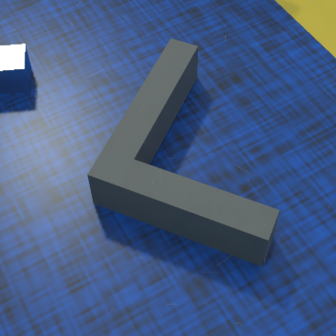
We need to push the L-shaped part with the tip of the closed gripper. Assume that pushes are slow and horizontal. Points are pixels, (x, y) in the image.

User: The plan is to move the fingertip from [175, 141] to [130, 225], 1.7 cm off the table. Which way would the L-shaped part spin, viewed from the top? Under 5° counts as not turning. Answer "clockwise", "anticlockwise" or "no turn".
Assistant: no turn
